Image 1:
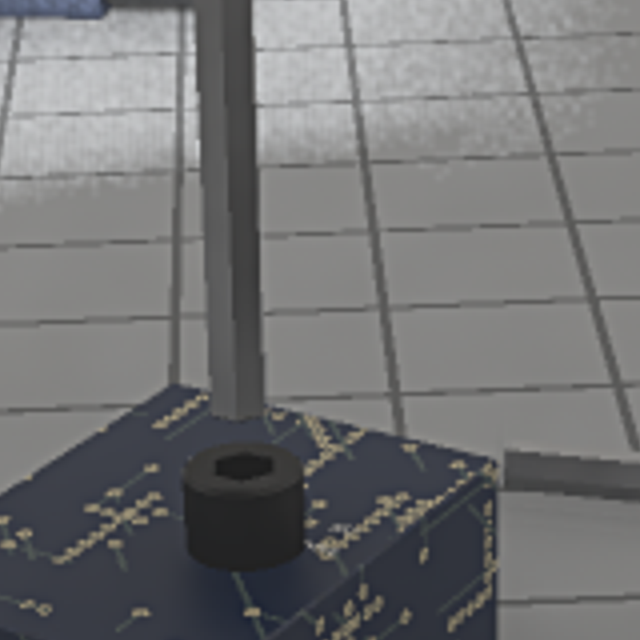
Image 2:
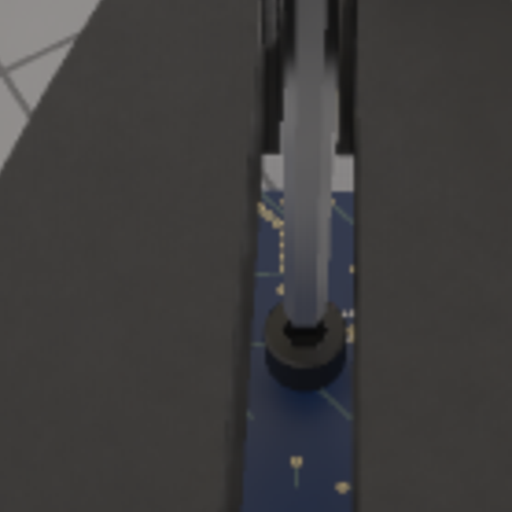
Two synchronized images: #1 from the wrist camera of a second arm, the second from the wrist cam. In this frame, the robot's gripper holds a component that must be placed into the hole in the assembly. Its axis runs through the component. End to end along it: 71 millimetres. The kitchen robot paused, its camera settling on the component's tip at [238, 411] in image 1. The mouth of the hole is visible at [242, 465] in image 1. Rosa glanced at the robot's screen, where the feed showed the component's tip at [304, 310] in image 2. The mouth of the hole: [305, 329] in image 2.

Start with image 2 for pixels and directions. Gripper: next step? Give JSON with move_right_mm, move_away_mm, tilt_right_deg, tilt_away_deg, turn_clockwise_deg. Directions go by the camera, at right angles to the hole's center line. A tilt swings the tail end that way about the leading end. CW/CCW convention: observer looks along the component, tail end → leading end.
{"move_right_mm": 0.1, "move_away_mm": 0.1, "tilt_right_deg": -1, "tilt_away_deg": 0, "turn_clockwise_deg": 0}
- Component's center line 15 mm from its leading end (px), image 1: [231, 224]
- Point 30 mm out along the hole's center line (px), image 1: [225, 87]
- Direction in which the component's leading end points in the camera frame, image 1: [0.03, 0.86, 0.51]
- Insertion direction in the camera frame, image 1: [0.04, 0.86, 0.50]
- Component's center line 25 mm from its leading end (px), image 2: [307, 190]
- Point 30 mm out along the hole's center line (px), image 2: [305, 187]
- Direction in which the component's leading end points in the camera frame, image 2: [-0.03, 0.62, 0.78]
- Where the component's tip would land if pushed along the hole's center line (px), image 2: [304, 329]
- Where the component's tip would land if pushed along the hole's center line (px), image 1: [241, 466]
